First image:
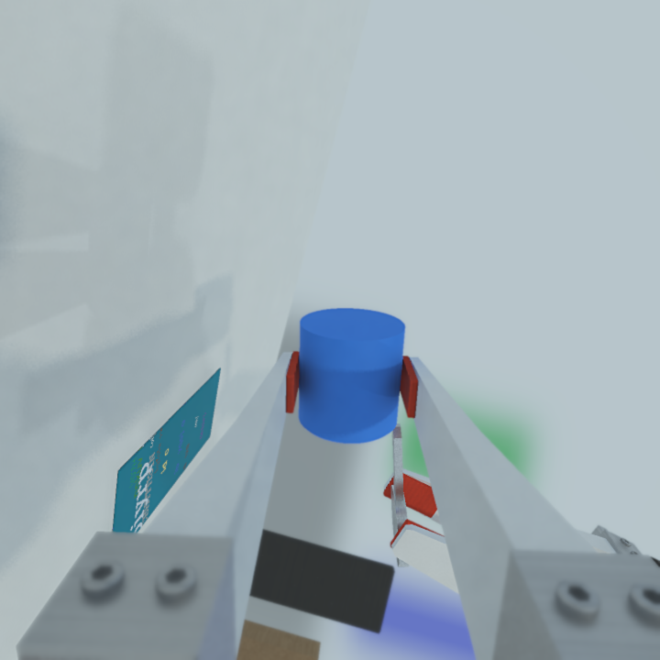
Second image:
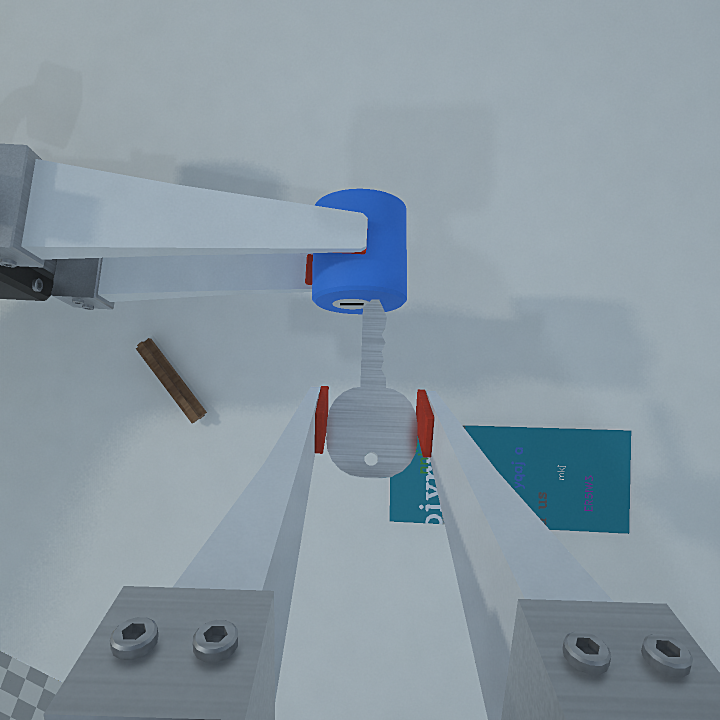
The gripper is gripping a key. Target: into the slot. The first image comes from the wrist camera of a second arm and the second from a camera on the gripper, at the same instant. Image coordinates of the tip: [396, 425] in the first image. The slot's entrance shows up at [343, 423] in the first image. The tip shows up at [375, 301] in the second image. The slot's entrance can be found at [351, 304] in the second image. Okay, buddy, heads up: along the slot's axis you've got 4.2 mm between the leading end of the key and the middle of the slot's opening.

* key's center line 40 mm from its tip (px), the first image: [399, 520]
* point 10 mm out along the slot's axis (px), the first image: [342, 448]
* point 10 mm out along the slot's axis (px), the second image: [351, 331]
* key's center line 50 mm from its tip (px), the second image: [371, 459]
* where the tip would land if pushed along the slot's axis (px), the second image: [375, 288]
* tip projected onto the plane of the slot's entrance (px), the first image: [397, 414]

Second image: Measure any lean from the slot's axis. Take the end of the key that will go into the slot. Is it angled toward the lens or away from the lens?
Away from the lens

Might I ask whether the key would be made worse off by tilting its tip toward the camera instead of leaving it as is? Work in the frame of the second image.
No

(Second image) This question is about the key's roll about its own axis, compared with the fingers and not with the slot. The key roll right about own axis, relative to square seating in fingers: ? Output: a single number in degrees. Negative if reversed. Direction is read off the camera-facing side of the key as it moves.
0

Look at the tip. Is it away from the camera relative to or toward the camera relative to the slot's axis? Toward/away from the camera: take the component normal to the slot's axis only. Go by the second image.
toward

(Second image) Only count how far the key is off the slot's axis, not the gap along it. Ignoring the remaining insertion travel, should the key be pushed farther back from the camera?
Yes.

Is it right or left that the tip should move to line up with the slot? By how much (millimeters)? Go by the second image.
left, 8 mm

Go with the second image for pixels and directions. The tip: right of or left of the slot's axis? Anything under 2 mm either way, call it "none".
right

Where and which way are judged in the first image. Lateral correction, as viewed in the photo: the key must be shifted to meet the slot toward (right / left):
Left

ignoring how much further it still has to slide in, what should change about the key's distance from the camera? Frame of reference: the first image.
make it closer

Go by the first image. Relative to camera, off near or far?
Far
